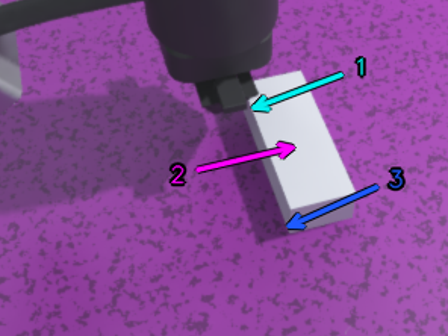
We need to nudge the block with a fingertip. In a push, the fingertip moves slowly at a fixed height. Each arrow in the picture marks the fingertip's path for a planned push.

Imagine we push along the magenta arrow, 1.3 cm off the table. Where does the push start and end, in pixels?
From [198, 169] to [292, 147]

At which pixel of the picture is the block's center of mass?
[295, 148]

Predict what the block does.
It slides along with almost no turn.
